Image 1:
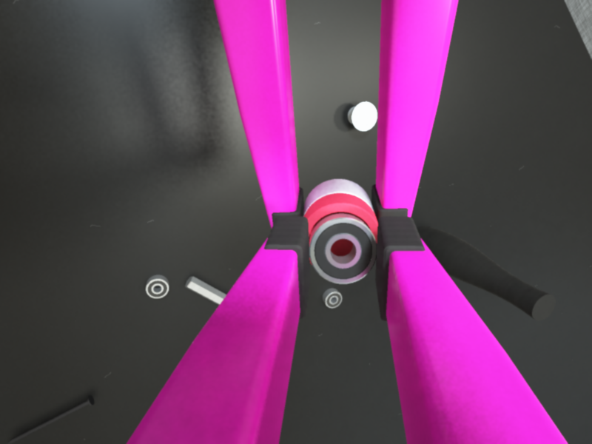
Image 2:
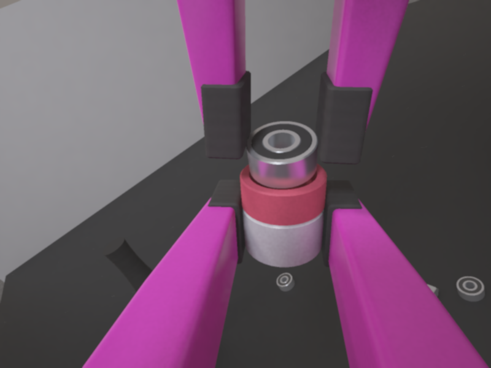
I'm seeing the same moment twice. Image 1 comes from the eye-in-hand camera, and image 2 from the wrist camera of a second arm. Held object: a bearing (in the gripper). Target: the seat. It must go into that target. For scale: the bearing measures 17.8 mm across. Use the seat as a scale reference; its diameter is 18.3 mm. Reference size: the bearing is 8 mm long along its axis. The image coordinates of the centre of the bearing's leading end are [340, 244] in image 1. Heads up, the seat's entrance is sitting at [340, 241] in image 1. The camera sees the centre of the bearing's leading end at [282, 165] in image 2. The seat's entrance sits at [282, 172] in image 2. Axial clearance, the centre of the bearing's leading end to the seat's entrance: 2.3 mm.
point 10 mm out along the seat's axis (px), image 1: [342, 258]
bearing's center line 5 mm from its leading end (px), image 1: [342, 248]
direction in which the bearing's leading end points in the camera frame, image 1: [0.03, -0.15, 0.99]
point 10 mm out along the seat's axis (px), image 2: [282, 137]
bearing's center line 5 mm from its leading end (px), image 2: [281, 150]
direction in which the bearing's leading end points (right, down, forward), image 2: [0.12, 0.72, 0.68]
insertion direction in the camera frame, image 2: [0.06, 0.87, 0.48]
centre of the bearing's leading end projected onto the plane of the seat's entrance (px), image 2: [282, 172]
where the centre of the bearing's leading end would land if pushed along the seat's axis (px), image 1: [340, 241]
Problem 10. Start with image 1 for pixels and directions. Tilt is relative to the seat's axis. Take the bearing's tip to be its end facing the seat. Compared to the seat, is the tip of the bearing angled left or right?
Left.
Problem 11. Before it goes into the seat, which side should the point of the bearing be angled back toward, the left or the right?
It should be angled back toward the right.
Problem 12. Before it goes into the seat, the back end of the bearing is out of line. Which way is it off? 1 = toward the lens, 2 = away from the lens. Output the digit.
1
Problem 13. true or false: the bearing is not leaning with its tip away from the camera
false
